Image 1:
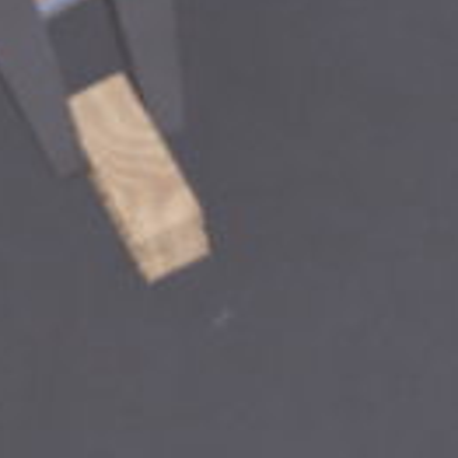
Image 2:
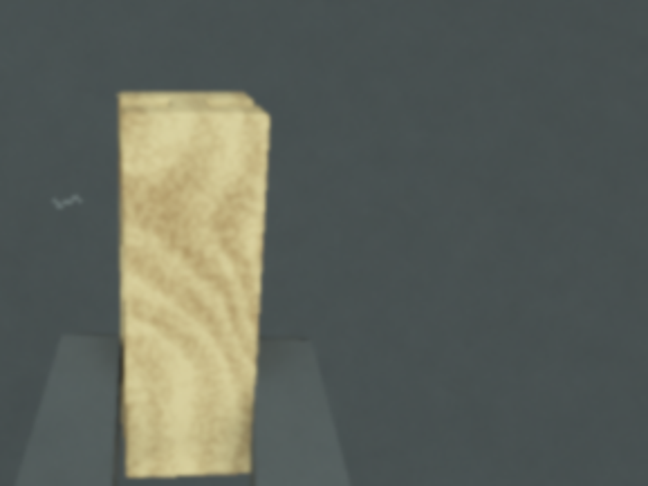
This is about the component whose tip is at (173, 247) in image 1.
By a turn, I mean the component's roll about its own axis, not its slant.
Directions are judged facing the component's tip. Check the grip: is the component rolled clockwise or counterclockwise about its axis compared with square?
counterclockwise
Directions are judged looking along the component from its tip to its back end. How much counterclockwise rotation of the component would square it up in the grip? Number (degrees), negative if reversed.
-6.1
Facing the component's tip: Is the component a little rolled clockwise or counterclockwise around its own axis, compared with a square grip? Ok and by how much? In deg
counterclockwise, 6.1°
